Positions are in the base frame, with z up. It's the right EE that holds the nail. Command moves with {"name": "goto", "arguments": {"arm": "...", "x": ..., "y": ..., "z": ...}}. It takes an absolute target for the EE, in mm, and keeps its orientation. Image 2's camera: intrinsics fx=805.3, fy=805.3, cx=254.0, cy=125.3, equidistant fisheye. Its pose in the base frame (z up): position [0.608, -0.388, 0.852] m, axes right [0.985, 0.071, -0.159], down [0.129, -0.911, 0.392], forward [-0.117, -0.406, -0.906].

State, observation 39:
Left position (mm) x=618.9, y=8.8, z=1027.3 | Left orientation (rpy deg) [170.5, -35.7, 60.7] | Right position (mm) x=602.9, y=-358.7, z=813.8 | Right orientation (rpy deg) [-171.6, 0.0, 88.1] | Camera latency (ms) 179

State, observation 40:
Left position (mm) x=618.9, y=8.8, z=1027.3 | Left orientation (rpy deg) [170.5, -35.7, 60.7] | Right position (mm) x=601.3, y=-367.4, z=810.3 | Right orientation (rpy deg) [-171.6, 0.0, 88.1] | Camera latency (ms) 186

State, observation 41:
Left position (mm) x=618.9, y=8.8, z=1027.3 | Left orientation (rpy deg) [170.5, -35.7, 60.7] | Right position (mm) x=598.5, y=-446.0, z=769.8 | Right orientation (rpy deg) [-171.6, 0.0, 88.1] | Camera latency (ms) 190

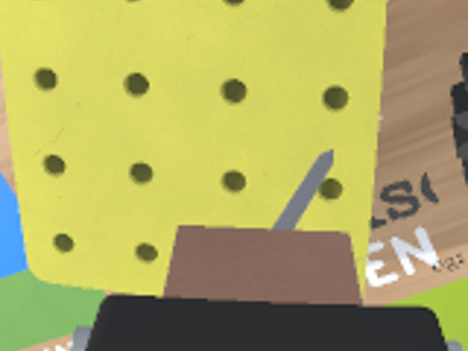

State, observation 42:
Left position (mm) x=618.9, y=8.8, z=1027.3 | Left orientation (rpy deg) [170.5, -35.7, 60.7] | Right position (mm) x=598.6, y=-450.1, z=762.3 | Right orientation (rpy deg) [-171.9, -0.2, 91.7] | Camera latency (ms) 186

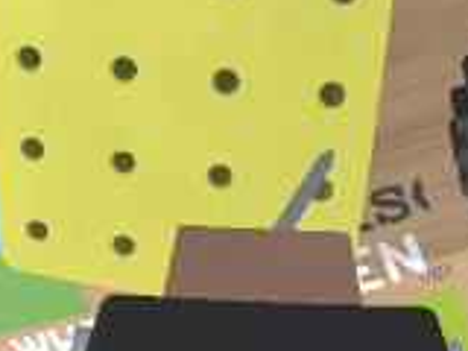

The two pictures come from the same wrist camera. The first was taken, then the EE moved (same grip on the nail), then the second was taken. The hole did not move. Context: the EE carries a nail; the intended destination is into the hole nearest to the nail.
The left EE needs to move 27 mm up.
{"name": "goto", "arguments": {"arm": "left", "x": 618.9, "y": 8.8, "z": 1054.3}}
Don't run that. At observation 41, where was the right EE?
x=598.5, y=-446.0, z=769.8
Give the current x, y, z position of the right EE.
x=598.6, y=-450.1, z=762.3
